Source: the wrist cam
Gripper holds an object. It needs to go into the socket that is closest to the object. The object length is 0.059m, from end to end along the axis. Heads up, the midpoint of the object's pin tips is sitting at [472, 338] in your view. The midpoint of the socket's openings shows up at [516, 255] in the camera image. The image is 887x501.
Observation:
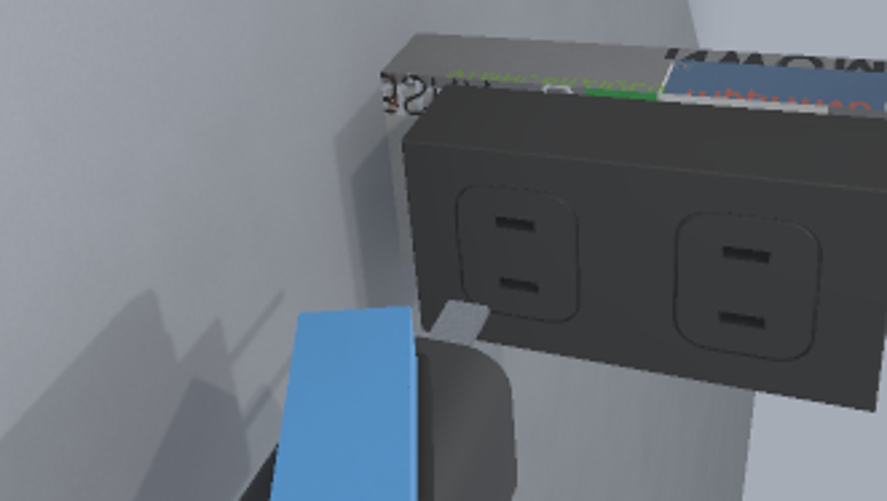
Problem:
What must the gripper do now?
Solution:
It's lined up and straight, so guide it straight in.
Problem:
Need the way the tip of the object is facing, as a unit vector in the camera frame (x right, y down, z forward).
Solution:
[0.42, -0.47, 0.78]
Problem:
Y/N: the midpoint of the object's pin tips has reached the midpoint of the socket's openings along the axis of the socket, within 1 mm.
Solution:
no
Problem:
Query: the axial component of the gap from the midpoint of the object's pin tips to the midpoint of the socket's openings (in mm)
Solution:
24 mm
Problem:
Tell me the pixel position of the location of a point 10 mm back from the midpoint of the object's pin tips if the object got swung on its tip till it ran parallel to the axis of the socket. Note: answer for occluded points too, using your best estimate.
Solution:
[450, 379]
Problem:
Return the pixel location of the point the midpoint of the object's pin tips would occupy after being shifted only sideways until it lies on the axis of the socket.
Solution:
[472, 339]
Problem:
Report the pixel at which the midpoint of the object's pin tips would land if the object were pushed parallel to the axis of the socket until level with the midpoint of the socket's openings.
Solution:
[517, 254]
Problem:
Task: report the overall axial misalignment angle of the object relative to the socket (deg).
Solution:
1 degree
